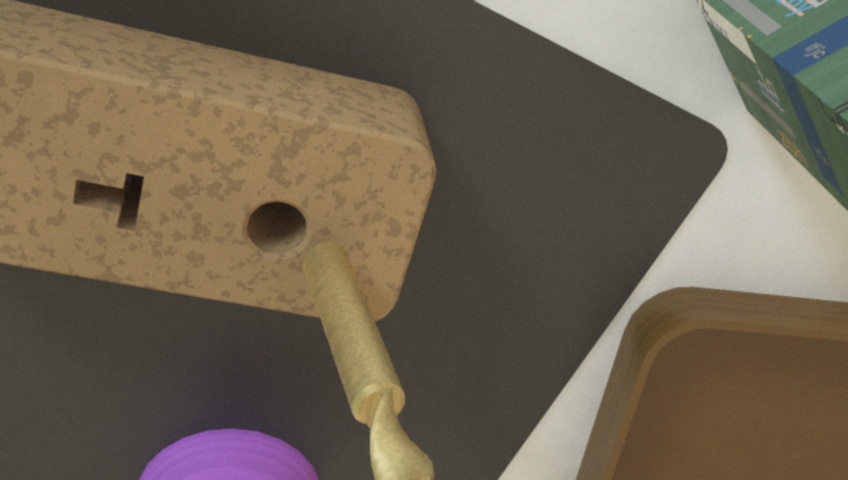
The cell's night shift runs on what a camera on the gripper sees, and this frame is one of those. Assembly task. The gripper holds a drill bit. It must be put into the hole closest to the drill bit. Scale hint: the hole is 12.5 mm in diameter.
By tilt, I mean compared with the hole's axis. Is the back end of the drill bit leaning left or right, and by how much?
Right, 10°
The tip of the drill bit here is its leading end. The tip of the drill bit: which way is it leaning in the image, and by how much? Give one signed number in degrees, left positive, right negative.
10°
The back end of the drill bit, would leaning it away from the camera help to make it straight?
No
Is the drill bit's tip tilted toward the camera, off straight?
Yes.
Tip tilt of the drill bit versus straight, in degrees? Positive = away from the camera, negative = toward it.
-3°
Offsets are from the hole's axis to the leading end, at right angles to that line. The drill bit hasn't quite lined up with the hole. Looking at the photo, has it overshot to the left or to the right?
It has overshot to the right.
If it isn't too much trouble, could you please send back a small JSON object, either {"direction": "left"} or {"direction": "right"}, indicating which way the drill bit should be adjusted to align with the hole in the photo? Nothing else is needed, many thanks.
{"direction": "left"}
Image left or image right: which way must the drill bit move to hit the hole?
Image left
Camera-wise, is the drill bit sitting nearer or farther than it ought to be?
farther
